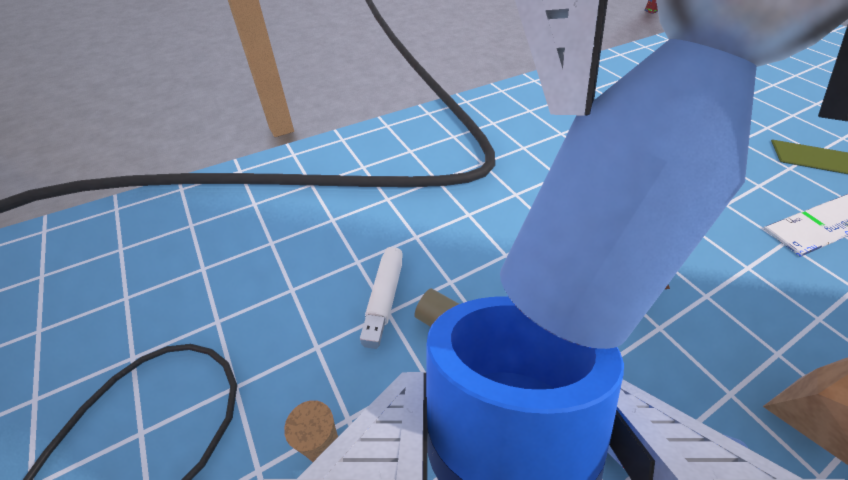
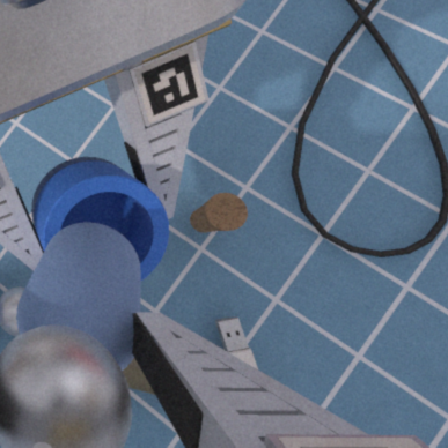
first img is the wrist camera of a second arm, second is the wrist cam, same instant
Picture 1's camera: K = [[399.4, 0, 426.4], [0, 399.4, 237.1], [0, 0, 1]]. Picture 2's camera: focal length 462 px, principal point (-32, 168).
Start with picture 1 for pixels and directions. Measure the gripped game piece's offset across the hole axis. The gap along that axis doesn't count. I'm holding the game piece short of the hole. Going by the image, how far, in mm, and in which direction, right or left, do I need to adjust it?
6 mm, left
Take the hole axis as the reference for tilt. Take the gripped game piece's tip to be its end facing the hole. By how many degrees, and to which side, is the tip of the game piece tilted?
20° to the left
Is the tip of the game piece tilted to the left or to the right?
The tip is tilted to the left.
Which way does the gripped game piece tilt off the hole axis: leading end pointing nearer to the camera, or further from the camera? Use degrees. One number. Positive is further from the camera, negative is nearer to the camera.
3
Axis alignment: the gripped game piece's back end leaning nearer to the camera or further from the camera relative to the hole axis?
nearer
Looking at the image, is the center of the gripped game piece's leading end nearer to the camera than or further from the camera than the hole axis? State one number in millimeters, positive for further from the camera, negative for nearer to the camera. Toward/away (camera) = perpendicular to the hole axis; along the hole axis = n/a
5
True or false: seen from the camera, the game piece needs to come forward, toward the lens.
True
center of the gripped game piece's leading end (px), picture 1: (561, 299)
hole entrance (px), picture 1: (520, 340)
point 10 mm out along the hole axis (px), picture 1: (525, 289)
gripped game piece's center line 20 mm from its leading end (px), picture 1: (621, 201)
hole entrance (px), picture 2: (106, 236)
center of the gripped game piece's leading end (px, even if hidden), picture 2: (90, 266)
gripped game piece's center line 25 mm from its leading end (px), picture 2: (78, 315)
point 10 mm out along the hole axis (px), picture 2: (118, 252)
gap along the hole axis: 7 mm
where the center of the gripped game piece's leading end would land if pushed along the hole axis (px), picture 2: (84, 255)
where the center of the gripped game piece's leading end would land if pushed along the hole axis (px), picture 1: (557, 331)
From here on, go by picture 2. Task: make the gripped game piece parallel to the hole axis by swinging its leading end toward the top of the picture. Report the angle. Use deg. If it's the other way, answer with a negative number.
1
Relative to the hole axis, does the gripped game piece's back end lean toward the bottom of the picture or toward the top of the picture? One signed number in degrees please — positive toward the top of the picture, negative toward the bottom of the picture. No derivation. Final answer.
1
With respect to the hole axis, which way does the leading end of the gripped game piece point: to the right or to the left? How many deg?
right, 20°
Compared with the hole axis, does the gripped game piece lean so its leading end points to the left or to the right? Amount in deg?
right, 20°
